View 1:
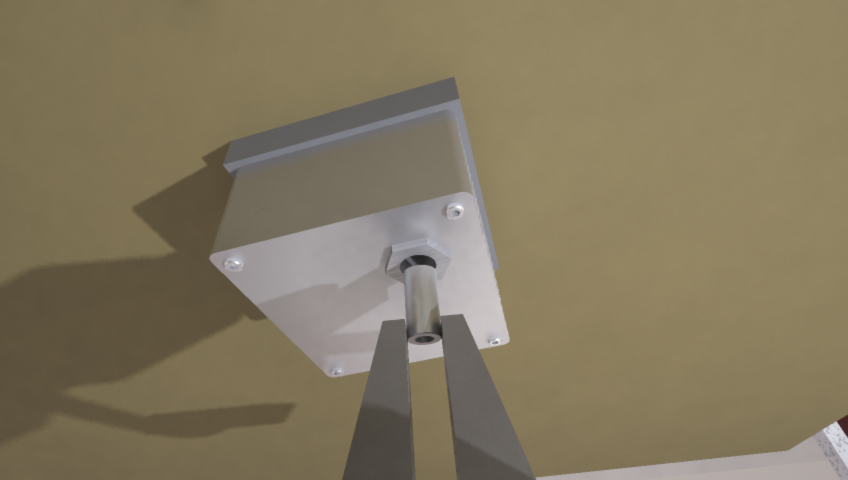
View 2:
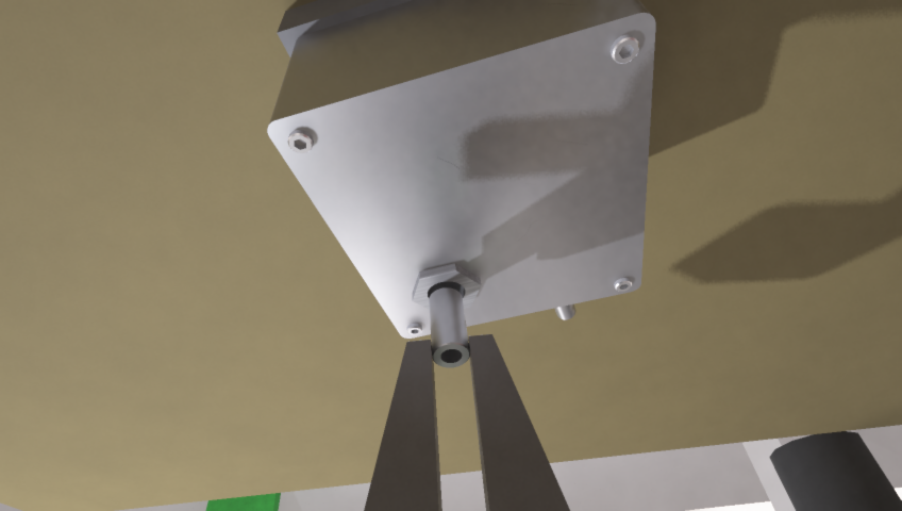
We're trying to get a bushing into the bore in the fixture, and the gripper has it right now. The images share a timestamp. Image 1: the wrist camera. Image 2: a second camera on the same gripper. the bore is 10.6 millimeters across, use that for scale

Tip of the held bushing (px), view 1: [419, 272]
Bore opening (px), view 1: [418, 266]
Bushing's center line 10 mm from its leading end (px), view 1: [422, 305]
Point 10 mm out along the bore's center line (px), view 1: [420, 295]
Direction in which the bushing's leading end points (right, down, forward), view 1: [-0.07, -0.85, 0.53]
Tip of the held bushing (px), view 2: [445, 300]
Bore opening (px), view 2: [446, 293]
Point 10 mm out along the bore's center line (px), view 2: [449, 323]
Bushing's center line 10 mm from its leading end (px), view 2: [448, 327]
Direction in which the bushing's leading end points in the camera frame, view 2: [-0.08, -0.61, 0.79]
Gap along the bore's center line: 2 mm
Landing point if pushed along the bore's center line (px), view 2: [445, 293]
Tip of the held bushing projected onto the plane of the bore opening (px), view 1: [419, 266]

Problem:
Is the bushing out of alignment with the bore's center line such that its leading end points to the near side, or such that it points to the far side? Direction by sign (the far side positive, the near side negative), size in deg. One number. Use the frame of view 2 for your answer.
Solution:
10

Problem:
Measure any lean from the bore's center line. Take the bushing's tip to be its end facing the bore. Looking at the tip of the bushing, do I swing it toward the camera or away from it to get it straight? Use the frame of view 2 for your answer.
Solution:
Toward

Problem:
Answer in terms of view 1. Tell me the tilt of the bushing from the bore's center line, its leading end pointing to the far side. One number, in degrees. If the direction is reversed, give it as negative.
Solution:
-10

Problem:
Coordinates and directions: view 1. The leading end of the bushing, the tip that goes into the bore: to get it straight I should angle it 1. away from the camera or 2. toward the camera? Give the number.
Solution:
1
